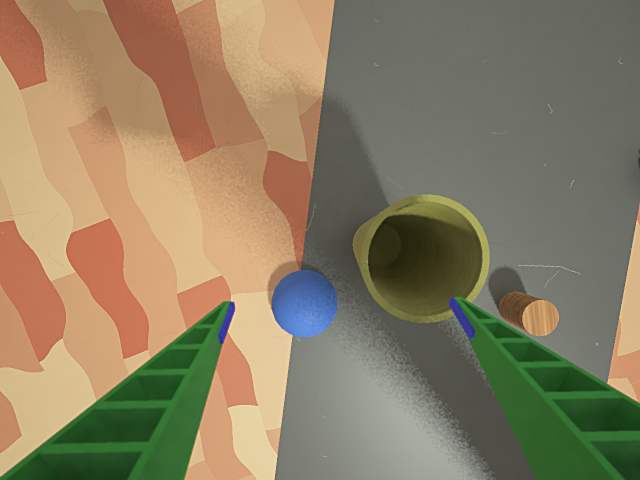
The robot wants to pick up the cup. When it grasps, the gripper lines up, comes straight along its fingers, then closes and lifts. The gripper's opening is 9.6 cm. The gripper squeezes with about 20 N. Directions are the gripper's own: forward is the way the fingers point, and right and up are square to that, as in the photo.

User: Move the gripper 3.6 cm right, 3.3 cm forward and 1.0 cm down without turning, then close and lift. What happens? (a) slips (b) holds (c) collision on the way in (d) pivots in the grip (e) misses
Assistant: b

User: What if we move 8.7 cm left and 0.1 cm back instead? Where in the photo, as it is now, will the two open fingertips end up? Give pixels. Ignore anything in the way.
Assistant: (38, 309) and (255, 305)

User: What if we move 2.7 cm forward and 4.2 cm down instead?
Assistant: (256, 330) and (416, 327)

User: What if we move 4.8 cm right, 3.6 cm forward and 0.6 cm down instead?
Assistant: (336, 269) and (504, 266)

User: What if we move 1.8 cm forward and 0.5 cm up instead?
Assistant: (242, 272) and (436, 269)
